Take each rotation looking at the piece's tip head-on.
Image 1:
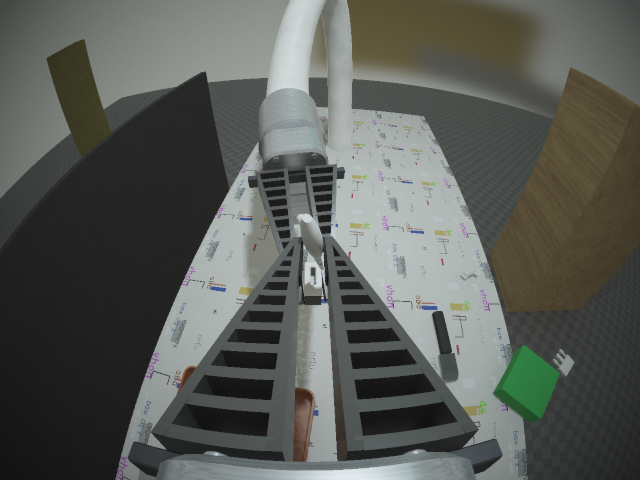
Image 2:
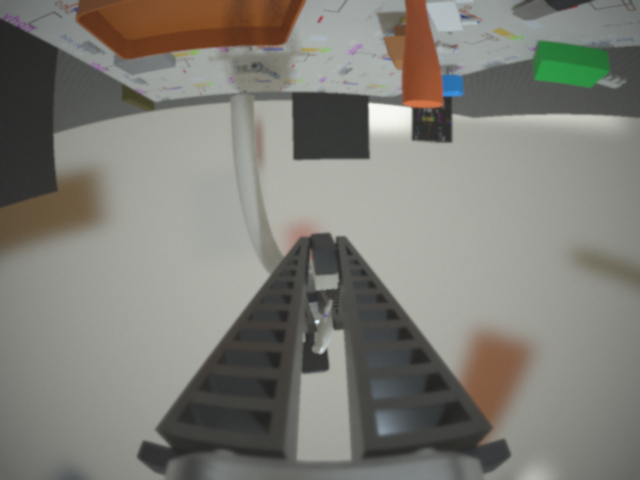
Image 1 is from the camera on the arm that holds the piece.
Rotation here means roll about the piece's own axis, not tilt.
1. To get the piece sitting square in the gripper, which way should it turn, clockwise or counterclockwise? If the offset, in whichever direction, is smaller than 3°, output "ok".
counterclockwise
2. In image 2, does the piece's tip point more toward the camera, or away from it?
toward
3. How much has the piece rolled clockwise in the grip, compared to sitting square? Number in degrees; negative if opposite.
24
